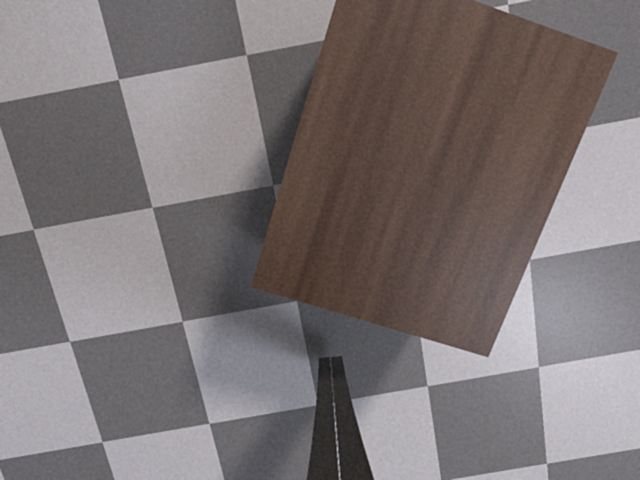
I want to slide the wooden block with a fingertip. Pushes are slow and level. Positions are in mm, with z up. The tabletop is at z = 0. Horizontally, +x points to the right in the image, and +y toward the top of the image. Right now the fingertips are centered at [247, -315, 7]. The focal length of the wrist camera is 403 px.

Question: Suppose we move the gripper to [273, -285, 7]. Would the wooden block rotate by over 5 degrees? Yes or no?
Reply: Yes

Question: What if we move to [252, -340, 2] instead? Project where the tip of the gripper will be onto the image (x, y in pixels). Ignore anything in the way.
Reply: [343, 425]

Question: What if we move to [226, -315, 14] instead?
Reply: [262, 377]

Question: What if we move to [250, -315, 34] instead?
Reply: [347, 416]

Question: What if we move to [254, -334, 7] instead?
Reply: [350, 418]

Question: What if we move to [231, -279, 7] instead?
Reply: [277, 256]
